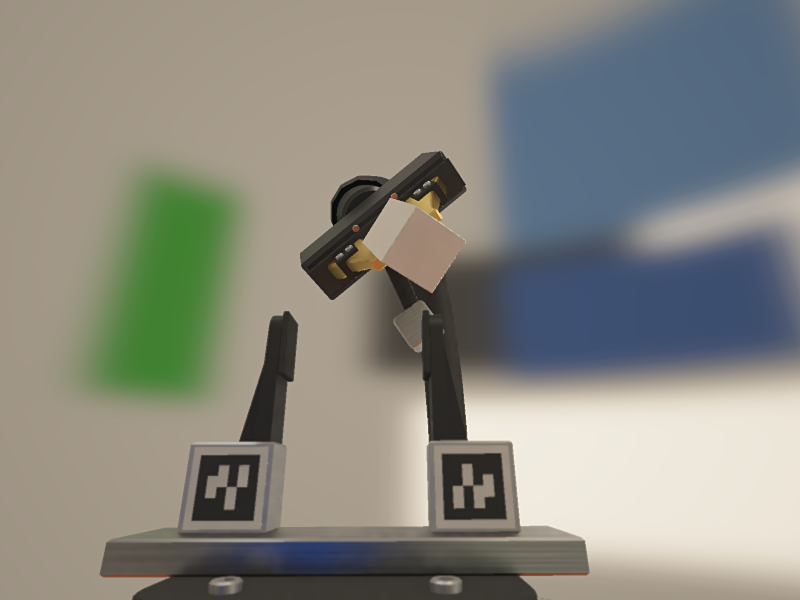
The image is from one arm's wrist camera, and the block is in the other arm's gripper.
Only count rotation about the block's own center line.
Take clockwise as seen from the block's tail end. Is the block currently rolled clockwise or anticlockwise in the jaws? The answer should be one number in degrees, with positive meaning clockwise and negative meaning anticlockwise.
19

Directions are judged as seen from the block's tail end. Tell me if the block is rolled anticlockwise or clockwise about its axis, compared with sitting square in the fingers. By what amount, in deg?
Clockwise, 19°
